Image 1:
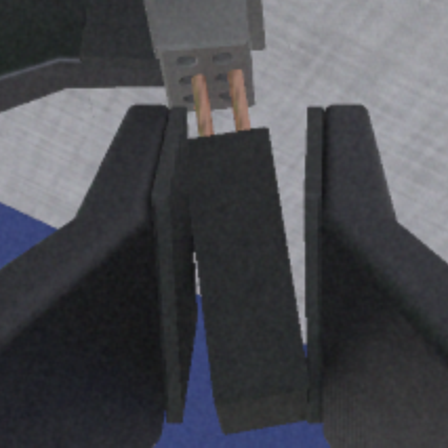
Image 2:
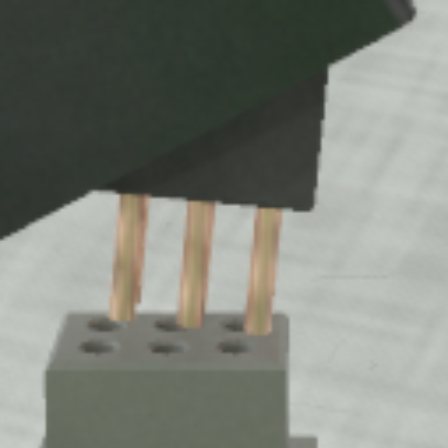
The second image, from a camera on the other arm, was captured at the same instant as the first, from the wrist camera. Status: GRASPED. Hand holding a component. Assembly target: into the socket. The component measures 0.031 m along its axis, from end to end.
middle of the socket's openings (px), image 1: (208, 80)
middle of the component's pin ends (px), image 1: (219, 91)
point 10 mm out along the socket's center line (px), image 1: (212, 171)
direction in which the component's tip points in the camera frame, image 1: [-0.17, -0.84, 0.52]
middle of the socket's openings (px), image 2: (170, 335)
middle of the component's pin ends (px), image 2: (191, 316)
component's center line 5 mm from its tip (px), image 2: (200, 223)
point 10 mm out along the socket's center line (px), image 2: (166, 149)
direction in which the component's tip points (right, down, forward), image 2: [-0.10, 0.98, 0.18]
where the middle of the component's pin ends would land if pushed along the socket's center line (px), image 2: (191, 329)
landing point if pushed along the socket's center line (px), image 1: (218, 84)
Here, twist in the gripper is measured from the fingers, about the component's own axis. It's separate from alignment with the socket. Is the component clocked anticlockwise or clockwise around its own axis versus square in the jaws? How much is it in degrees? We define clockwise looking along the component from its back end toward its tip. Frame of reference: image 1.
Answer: 1° clockwise
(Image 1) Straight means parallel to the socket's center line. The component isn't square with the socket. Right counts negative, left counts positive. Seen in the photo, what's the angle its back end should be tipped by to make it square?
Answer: 5°
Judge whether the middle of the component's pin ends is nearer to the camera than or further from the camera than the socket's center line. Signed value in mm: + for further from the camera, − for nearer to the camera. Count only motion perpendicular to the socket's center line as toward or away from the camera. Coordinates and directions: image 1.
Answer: 1.0
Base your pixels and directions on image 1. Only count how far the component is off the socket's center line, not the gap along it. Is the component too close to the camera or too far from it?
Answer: Too far
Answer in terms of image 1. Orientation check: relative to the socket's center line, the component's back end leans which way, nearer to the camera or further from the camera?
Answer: further
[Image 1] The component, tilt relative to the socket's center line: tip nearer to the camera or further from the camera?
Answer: nearer
